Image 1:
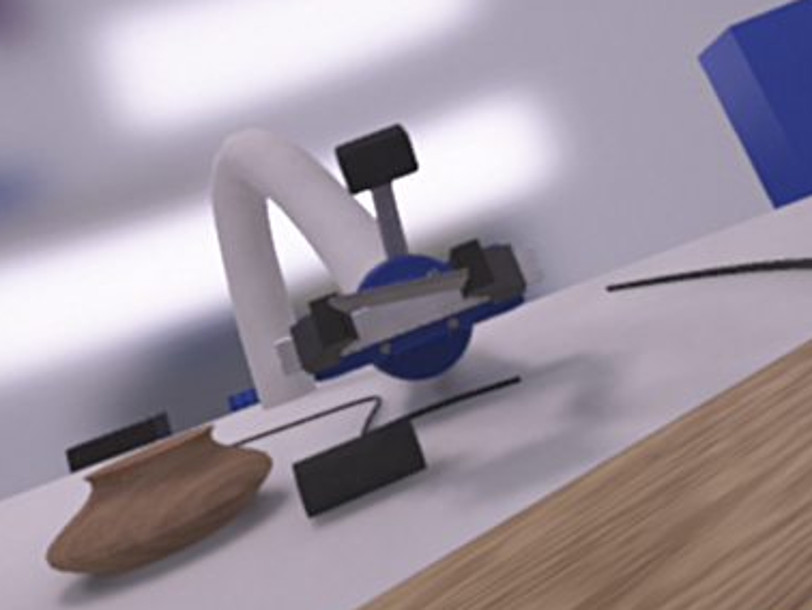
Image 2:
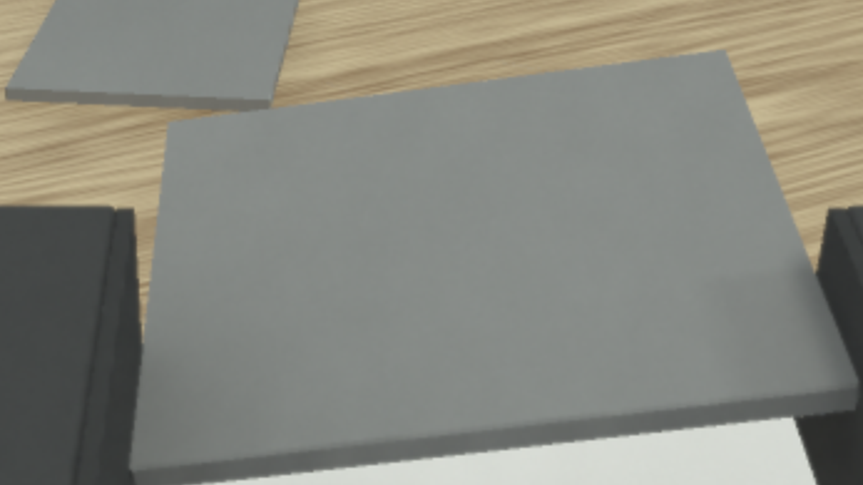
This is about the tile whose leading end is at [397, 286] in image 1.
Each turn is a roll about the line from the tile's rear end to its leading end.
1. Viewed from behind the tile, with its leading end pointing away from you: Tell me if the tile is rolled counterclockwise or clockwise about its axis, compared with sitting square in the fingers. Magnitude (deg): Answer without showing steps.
9 degrees counterclockwise
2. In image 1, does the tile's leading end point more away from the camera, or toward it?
toward
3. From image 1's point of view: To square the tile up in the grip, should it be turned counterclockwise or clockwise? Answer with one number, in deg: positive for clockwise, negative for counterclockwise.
-9
